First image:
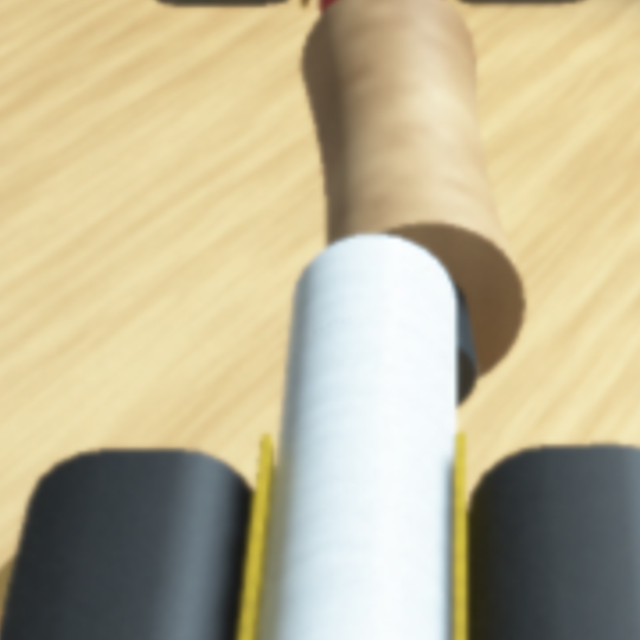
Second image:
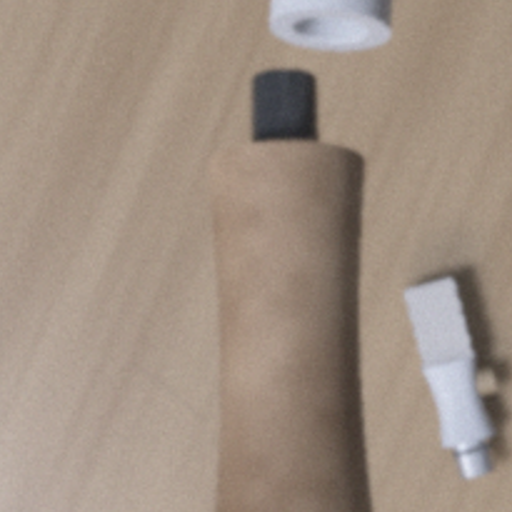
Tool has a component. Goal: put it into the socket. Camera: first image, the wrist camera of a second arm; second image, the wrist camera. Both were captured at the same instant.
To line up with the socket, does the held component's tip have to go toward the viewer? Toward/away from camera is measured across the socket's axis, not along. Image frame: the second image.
yes

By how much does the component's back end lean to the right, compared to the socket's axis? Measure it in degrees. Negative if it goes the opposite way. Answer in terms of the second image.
5

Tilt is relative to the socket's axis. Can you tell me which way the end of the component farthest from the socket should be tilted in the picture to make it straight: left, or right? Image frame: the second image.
Left

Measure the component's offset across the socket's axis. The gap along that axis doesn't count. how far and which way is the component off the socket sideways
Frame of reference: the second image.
3.5 mm left
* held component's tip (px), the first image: [433, 379]
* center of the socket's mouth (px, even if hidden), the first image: [373, 306]
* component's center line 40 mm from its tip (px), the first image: [388, 59]
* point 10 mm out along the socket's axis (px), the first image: [377, 215]
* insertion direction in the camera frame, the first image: [0.02, 0.35, -0.94]
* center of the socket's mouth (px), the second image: [330, 30]
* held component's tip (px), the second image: [284, 78]
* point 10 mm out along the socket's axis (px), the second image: [322, 150]
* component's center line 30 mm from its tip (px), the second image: [292, 440]
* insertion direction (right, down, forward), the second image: [0.06, -0.96, 0.26]
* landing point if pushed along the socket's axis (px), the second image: [285, 54]
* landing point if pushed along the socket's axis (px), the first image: [433, 400]

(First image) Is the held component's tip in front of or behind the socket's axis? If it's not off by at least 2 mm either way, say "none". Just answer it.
behind

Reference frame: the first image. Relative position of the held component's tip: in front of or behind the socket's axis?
behind

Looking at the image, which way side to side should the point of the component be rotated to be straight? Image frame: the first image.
Left
